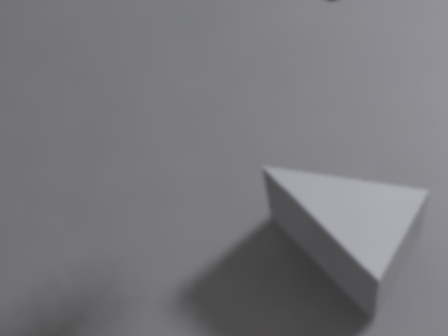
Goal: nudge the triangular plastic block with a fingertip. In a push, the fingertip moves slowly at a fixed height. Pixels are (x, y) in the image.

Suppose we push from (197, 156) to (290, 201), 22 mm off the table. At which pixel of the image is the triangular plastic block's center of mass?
(355, 235)

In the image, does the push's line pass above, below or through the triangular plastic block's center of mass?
Through it

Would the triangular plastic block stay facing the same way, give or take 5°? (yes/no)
yes
